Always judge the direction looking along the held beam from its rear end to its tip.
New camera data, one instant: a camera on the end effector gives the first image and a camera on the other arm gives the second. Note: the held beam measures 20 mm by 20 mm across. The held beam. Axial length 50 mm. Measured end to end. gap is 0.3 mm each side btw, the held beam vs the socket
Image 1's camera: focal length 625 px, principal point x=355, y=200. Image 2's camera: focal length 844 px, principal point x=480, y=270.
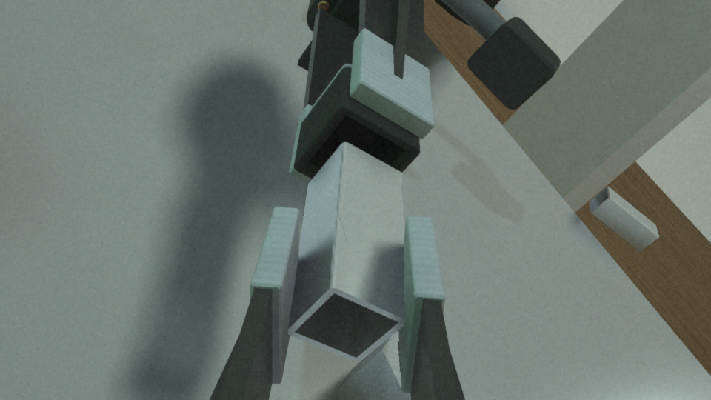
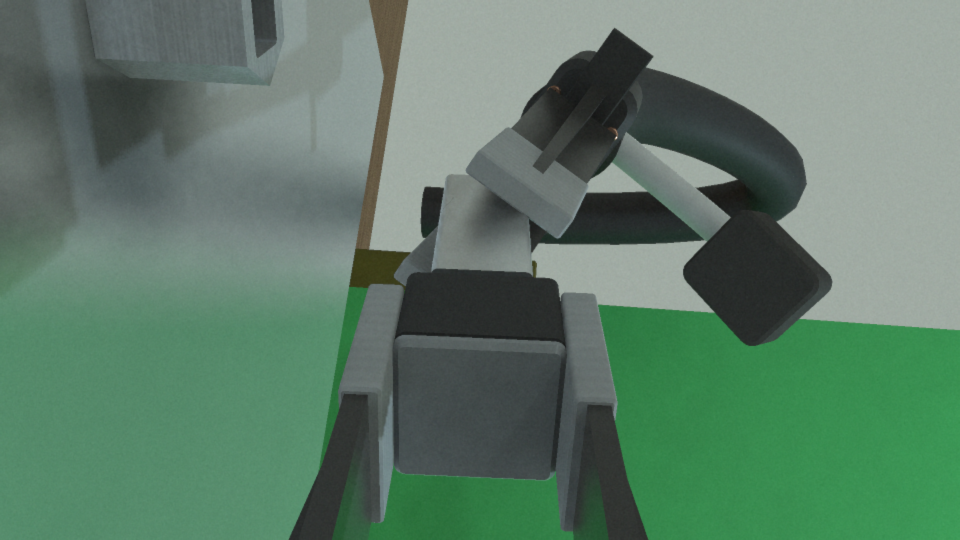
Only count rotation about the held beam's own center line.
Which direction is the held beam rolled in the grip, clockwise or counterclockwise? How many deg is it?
clockwise, 30.7 deg
